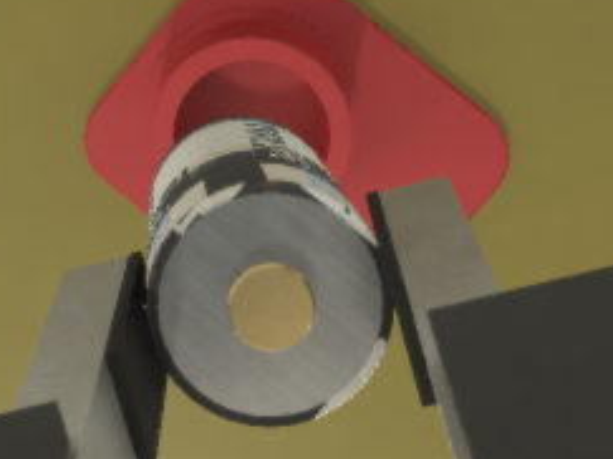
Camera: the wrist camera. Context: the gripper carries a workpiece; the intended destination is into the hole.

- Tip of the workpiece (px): x=240, y=206
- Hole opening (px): x=251, y=136
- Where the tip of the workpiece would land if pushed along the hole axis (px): x=242, y=131

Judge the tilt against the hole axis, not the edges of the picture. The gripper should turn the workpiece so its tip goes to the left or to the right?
So the tip goes to the right.

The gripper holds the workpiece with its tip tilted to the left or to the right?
The tip is tilted to the left.

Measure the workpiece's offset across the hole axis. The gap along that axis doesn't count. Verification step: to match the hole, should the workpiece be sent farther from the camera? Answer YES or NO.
YES

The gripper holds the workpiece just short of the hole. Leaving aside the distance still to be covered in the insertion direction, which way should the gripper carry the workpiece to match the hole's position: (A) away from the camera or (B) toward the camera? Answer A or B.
A

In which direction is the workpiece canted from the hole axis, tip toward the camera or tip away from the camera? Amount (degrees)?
7.6 degrees away

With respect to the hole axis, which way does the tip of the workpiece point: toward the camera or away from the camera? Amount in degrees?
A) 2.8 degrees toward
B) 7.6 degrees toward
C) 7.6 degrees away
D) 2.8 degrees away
C
